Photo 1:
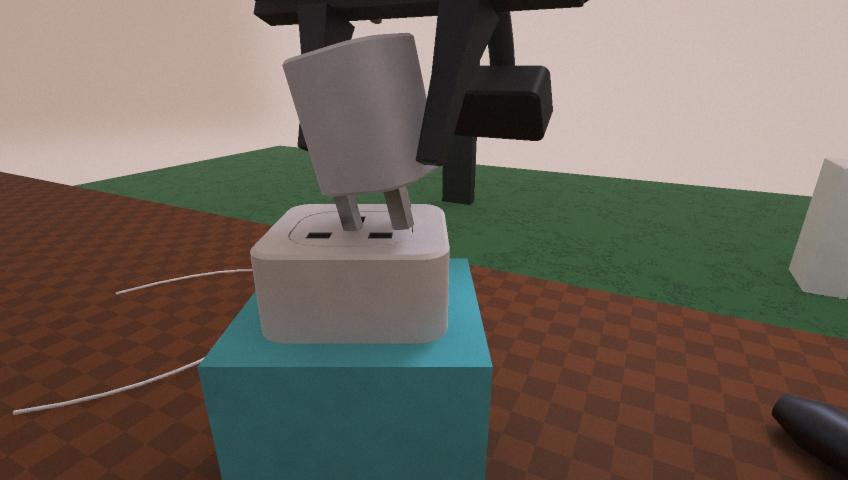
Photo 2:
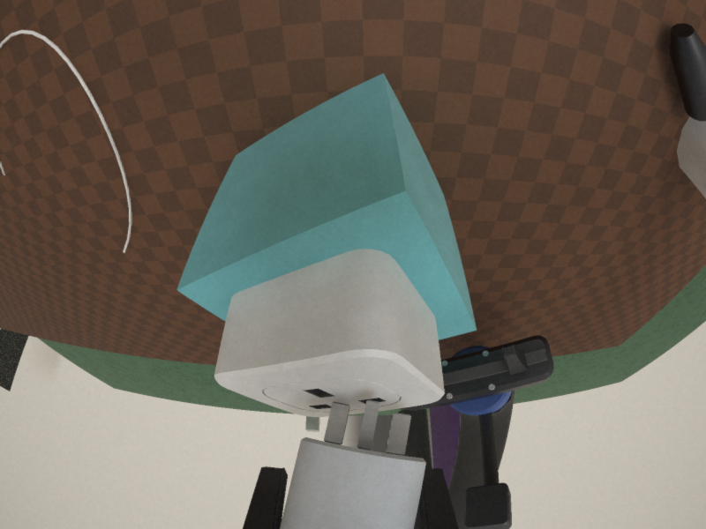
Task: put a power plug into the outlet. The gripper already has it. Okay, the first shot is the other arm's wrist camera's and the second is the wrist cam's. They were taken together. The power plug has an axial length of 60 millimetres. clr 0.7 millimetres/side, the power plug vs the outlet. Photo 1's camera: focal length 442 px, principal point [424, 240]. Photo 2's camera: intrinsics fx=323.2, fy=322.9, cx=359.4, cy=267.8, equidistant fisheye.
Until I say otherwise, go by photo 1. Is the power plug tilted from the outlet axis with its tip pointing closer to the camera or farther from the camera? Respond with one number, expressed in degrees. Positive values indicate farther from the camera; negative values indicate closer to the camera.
-2
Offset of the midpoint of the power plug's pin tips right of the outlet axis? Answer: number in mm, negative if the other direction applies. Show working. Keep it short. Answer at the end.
Tip at [391, 219], outlet at [353, 226]
Gap along the axis ≈ 3.8 mm
Pushed straight in, it lands at [392, 228]
Its miss has a component of 38.4 px right
Scale that way ≈ 2.68 px/mm
Offset = 38.4 / 2.68 = 14.3 mm
Answer: 14.3
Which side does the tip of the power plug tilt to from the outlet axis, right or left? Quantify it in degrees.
12 degrees right
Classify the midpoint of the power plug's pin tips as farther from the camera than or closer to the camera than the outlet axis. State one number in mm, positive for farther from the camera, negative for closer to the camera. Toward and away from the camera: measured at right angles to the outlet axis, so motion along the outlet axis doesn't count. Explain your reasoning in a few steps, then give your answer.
Photo 1: tip at [391, 219], outlet at [353, 226]
Photo 2: tip at [372, 405], outlet at [331, 398]
Let g be the gap along the axis, d the offset away from photo 1's camera, and s the offset to the right in photo 1
s ≈ 14.3 mm
In photo 1 it looks 2.1 mm out along the axis: 0.95 g + 0.33 d - 0.01 s = 2.1
In photo 2 it looks 13.4 mm across the axis (right is positive): -0.65 d + 0.76 s = 13.4
Solving: g = 3.7 mm, d = -3.9 mm
Answer: -3.9
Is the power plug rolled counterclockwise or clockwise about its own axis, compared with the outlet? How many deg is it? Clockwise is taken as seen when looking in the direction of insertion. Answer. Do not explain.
28 degrees clockwise
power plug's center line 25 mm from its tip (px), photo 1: [375, 152]
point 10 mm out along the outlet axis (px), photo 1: [352, 201]
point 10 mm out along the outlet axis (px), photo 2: [330, 426]
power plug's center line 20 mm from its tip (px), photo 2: [360, 463]
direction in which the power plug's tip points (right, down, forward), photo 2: [0.19, -0.83, 0.52]
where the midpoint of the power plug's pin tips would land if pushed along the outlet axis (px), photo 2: [372, 395]
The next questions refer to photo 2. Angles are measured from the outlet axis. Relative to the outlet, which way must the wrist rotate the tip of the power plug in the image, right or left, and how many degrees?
Left, 11 degrees
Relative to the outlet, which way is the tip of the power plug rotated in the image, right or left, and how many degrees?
Right, 11 degrees
